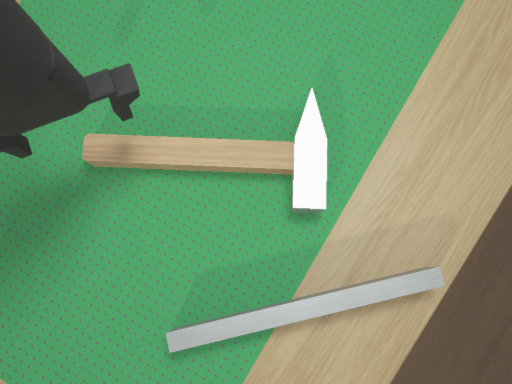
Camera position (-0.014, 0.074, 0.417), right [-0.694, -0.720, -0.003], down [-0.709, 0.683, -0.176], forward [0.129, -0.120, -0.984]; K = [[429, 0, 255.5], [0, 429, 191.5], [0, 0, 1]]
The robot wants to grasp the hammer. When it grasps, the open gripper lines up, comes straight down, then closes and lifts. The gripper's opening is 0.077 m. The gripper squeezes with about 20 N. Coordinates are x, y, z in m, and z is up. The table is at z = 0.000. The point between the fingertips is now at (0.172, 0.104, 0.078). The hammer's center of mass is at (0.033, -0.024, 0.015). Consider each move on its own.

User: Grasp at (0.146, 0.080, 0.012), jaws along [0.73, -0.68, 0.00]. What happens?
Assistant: It swings in the fingers, since they grip too far from its center of mass.

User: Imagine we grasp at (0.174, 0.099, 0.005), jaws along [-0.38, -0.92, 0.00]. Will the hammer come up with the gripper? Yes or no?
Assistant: No

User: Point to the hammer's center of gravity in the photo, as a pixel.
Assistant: (296, 161)

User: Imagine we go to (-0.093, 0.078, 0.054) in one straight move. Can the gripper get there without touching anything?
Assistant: Yes.

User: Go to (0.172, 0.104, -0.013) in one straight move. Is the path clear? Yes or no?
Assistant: No

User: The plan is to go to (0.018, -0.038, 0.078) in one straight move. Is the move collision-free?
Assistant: Yes
